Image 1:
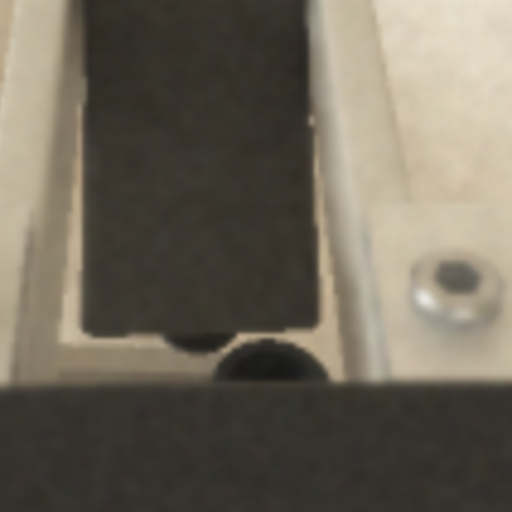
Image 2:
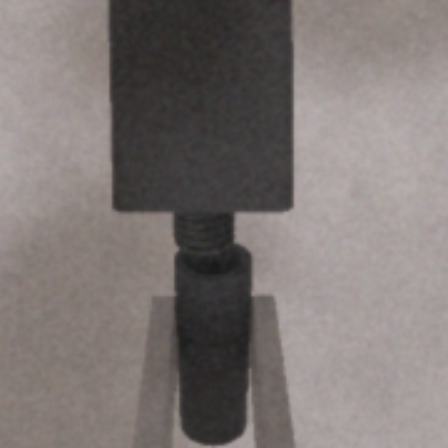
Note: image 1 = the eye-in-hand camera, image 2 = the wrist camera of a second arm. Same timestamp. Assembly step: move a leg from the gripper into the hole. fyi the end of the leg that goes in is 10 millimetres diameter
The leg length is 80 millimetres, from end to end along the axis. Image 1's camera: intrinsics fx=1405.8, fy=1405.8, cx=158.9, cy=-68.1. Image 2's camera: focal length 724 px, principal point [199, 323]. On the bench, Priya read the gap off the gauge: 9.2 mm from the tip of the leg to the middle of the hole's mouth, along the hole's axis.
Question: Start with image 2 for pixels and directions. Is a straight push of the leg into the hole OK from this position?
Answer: No. Tilt the leg's rear end 3.2 deg away from the viewer, pivoting on its tip. Shift the leg 0.0015 m to the right and 0.0090 m away from the viewer. Then slide it straight in.
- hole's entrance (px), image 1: [272, 386]
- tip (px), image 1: [198, 322]
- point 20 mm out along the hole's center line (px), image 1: [286, 265]
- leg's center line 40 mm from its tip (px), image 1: [193, 44]
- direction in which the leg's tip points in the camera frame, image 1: [0.03, 0.83, 0.55]
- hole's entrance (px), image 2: [213, 259]
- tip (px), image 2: [204, 239]
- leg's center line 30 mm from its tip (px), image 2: [202, 49]
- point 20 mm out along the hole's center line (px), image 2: [213, 152]
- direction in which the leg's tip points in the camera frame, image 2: [0.01, 0.77, 0.64]
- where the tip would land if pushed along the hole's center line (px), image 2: [204, 287]
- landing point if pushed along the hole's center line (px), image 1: [194, 375]
